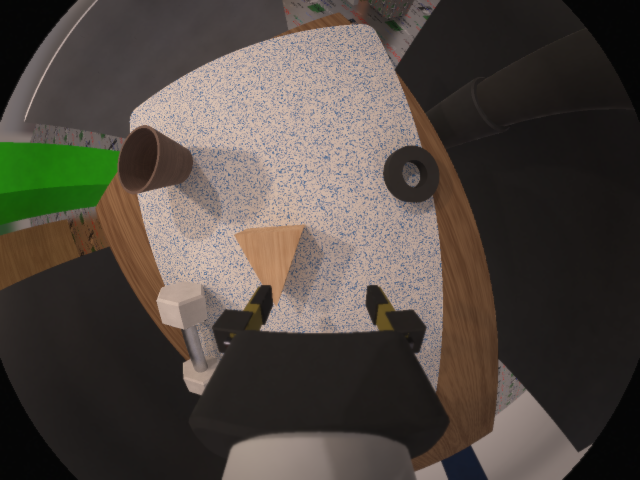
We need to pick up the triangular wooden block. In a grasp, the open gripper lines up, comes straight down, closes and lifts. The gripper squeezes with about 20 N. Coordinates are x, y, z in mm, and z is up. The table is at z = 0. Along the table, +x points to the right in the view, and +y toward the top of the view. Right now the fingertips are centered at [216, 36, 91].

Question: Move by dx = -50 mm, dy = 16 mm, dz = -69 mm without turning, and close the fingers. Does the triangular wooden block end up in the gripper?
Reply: Yes.

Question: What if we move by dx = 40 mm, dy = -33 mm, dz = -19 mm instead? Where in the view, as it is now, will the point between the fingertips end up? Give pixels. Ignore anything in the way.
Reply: [361, 317]

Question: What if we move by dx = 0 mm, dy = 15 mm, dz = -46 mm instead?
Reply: [319, 260]
